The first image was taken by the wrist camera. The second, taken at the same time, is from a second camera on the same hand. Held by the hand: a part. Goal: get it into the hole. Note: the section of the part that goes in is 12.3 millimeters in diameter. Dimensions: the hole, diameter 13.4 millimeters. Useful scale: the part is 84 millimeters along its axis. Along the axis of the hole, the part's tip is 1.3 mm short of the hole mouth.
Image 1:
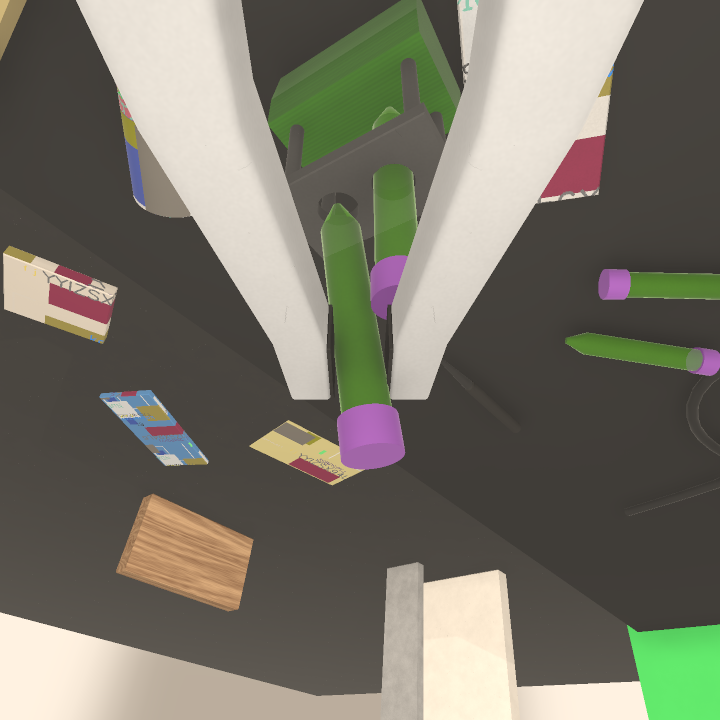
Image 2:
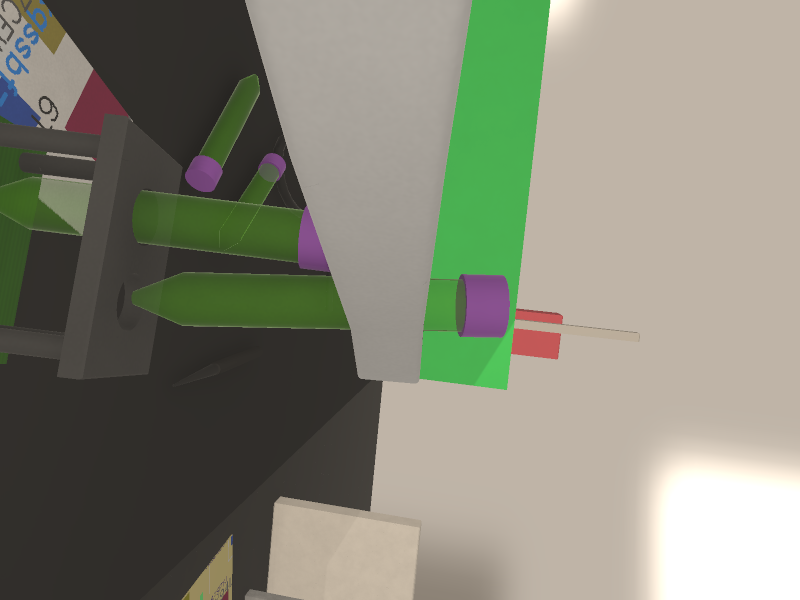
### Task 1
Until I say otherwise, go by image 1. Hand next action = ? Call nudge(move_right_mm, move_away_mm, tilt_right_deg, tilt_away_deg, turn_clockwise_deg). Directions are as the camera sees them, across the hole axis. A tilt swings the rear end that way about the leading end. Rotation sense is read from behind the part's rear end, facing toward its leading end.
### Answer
nudge(0.2, 2.1, -7, 1, 0)
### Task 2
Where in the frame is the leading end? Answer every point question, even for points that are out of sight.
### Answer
(337, 207)
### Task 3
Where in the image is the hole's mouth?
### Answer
(338, 209)
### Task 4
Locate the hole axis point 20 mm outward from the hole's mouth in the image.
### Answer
(336, 255)
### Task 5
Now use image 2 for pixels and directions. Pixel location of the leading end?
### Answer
(134, 297)
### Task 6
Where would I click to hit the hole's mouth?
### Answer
(131, 302)
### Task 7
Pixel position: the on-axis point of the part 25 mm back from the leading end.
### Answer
(246, 300)
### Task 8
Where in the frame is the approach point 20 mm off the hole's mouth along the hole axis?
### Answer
(218, 312)
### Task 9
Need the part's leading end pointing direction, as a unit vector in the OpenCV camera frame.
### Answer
[-1.00, -0.02, -0.07]
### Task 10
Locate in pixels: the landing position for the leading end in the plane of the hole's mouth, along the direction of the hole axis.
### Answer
(128, 297)
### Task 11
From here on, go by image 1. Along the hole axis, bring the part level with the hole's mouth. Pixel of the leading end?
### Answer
(337, 204)
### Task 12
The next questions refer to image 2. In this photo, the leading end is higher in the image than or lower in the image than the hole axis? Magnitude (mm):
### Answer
Higher, 1.1 mm
